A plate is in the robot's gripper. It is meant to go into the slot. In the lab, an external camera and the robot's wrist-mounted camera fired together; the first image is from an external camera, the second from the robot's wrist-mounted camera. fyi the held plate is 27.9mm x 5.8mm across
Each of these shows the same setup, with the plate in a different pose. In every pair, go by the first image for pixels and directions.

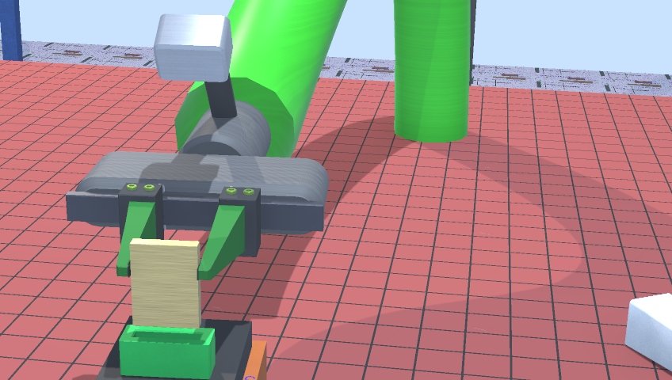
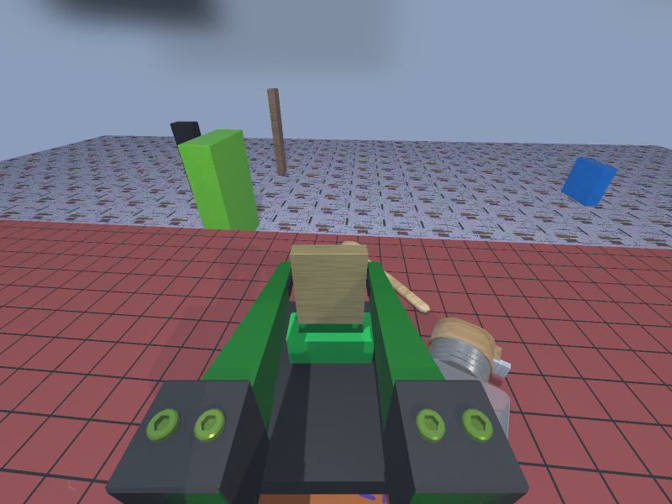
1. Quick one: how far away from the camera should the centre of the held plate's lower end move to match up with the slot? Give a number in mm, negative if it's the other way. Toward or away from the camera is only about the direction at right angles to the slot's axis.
0.0

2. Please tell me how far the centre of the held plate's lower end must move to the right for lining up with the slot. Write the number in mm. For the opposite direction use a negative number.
0.0

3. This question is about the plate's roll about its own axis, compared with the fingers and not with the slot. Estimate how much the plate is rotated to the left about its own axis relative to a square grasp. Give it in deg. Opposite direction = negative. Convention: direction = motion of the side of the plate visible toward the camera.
0
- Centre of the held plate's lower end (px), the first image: [167, 324]
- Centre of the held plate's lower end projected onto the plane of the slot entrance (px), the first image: [167, 334]
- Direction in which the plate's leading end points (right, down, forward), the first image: [-0.02, 0.95, 0.32]

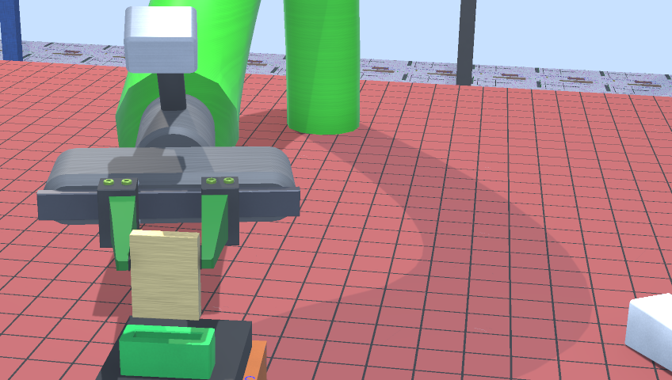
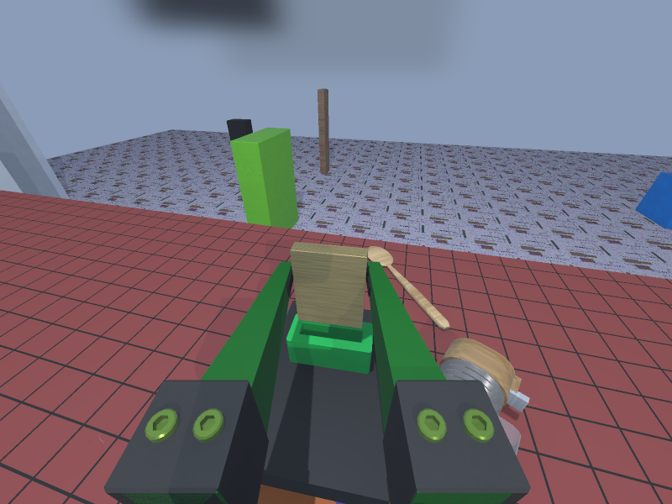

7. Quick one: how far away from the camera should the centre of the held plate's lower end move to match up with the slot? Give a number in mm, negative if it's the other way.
-0.1

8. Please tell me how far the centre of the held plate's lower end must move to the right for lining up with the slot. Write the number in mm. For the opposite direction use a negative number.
0.0

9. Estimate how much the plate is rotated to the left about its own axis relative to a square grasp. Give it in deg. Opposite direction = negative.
+10
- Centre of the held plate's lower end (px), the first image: [167, 316]
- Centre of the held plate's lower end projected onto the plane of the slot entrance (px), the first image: [167, 334]
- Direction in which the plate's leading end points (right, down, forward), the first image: [-0.02, 0.94, 0.33]

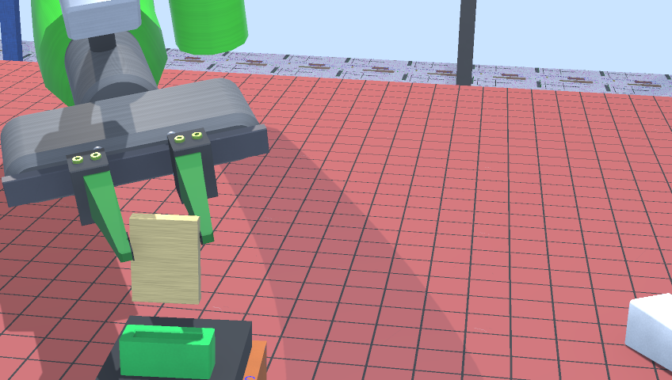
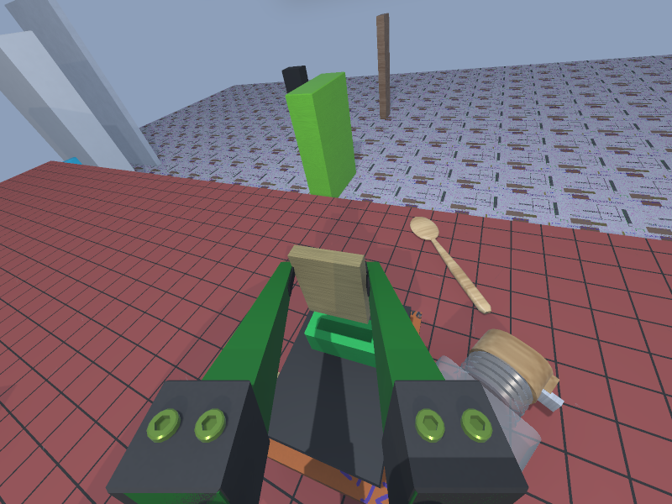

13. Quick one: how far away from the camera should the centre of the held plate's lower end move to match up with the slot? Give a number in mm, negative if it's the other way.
-0.1

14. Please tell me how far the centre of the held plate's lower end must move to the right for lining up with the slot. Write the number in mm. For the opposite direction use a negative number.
-0.1

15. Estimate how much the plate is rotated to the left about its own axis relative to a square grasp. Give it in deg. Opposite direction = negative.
+20
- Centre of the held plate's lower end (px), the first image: [166, 300]
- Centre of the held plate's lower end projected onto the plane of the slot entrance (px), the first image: [167, 334]
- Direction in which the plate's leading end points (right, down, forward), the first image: [-0.03, 0.95, 0.32]
